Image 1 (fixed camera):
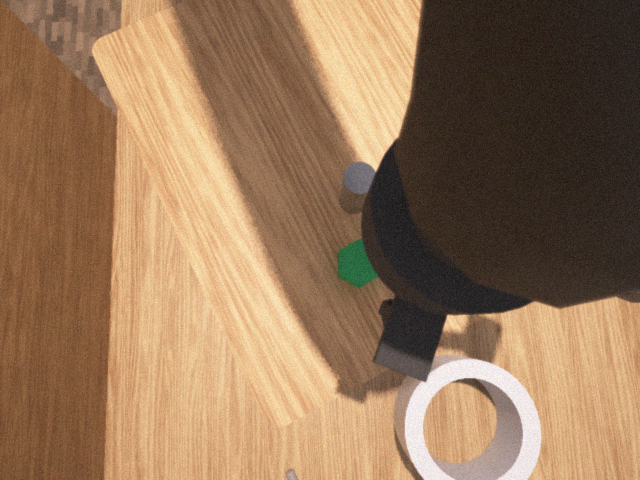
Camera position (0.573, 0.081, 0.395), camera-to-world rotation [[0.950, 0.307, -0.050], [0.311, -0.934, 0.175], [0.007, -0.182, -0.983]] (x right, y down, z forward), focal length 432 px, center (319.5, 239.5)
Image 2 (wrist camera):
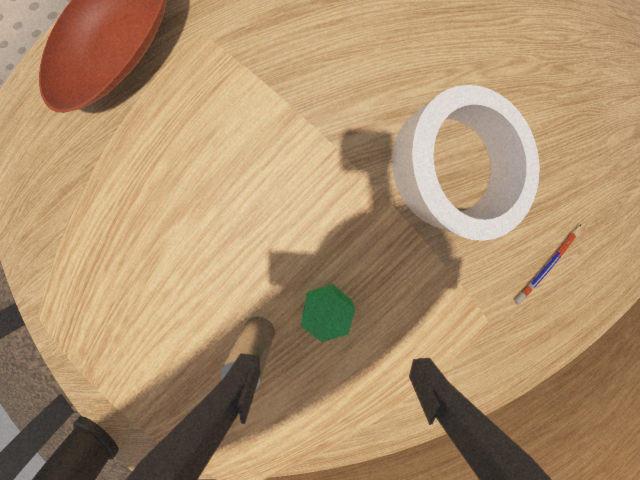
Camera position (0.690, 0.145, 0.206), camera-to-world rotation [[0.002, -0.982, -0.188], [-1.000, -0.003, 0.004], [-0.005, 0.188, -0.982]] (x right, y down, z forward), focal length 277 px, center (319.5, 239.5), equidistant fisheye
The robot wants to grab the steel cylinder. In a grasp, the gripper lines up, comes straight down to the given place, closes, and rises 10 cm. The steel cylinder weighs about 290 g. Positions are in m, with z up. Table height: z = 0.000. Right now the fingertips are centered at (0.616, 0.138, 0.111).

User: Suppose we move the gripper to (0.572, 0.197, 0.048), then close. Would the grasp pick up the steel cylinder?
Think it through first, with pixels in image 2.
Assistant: Open fingertips: (204, 356) and (292, 366)
Their height above the table: 0.048 m
Way in: clear.
The fingers overlap it by 0.018 m from their tips.
Width at the pads: 0.026 m
Once gripped, the pads press on it head-on.
Weight: about 290 g
Center of mass: (251, 351), 0.000 m horizontally from the middle of where it's gripped
The pads can hold that.
Answer: Yes.

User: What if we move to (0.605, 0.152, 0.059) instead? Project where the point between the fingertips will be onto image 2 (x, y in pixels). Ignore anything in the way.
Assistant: (309, 332)

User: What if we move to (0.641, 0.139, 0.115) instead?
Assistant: (338, 322)

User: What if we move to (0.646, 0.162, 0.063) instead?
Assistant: (290, 269)

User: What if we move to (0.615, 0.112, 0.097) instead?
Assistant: (391, 350)

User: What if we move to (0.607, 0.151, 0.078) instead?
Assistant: (309, 346)

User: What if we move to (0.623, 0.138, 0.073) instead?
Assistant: (333, 316)

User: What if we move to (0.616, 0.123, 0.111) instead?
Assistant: (371, 368)

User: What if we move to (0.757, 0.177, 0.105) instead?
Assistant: (243, 29)
